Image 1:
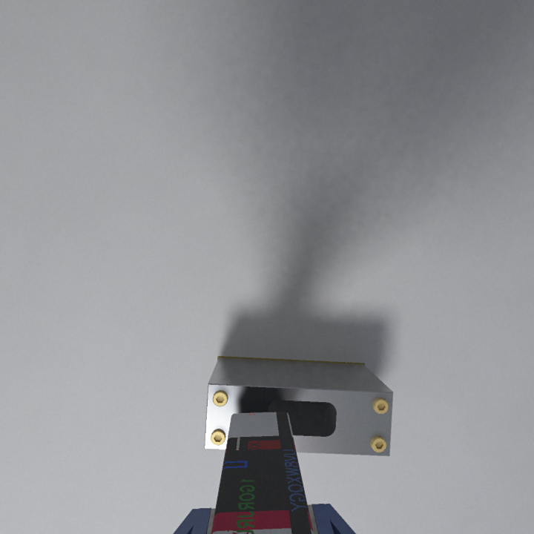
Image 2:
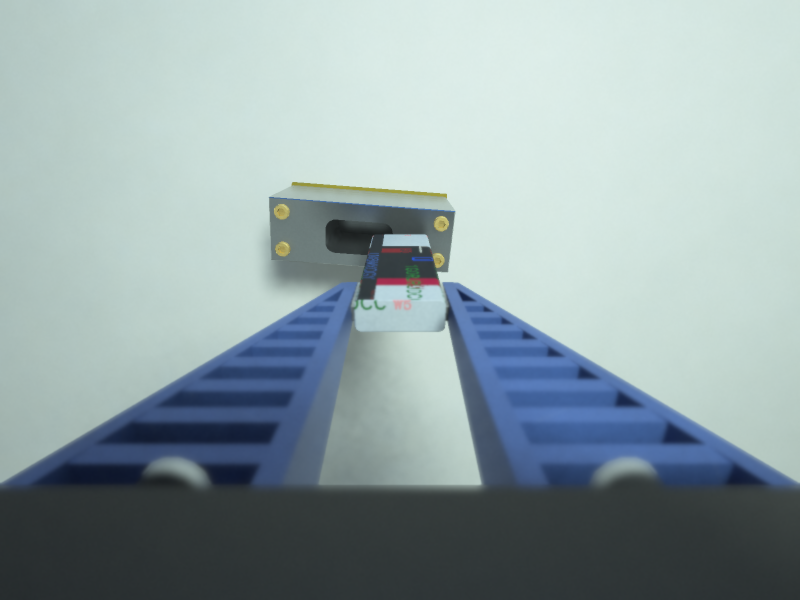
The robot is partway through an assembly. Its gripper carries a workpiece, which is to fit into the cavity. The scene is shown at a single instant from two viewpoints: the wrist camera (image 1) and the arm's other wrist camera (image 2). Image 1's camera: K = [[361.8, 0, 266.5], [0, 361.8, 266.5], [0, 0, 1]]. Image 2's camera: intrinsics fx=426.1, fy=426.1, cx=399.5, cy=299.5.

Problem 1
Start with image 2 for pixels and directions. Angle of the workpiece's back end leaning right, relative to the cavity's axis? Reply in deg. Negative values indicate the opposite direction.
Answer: 0

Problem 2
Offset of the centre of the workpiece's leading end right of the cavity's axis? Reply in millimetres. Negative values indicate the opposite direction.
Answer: +17.4

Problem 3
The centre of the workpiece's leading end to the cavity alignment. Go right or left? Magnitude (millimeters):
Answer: left, 17.4 mm

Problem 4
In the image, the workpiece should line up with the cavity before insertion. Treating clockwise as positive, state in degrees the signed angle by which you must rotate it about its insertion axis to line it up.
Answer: +4°

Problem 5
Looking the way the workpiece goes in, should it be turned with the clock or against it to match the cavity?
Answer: With it
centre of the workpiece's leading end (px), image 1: (260, 423)
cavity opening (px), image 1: (302, 418)
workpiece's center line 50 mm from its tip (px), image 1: (261, 509)
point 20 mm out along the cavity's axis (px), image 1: (309, 442)
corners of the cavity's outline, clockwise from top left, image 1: (268, 399), (337, 402), (335, 437), (266, 434)
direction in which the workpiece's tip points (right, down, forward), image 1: [-0.03, 0.00, 1.00]
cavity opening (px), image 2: (358, 238)
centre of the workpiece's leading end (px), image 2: (400, 244)
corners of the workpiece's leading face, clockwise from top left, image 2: (372, 234), (427, 234), (427, 255), (372, 255)
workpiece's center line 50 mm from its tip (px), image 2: (400, 284)
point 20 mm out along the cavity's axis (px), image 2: (354, 250)
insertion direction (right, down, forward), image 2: [0.00, -0.36, 0.93]
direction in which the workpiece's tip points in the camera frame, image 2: [0.00, -0.36, 0.93]
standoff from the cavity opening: 6.4 mm
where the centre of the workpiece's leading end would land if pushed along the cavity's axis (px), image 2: (400, 241)
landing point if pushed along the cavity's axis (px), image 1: (259, 416)
